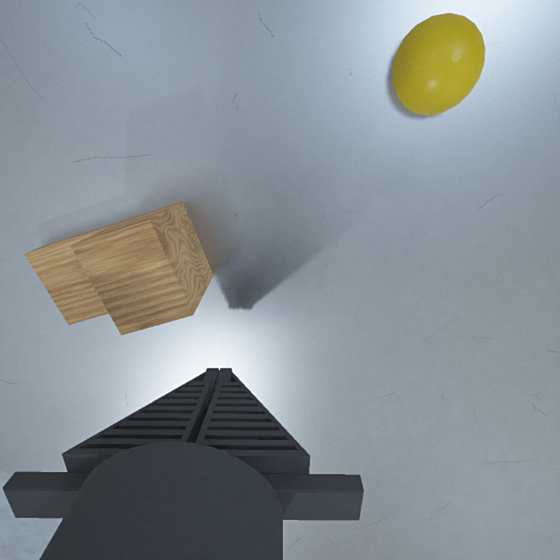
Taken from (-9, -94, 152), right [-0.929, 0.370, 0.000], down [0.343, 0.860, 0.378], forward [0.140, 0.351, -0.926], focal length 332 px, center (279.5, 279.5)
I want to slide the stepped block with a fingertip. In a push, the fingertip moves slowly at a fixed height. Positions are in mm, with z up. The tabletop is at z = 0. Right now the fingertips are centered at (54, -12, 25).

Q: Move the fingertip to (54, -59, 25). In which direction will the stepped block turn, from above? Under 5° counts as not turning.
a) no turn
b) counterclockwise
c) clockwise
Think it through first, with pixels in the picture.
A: The push goes from (219, 373) to (169, 288).
In the picture, it goes mostly up.
The center of mass is at (136, 266). Projected to the push's height, it's at (127, 273).
The push's line passes right of the center of mass.
Pushing up, right of the center of mass, turns it counterclockwise.
Answer: b

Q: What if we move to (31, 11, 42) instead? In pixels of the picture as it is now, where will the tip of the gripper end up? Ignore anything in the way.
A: (283, 424)

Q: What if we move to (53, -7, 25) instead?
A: (224, 381)

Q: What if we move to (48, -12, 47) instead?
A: (222, 404)

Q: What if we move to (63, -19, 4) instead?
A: (205, 343)

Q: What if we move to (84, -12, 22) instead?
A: (164, 388)
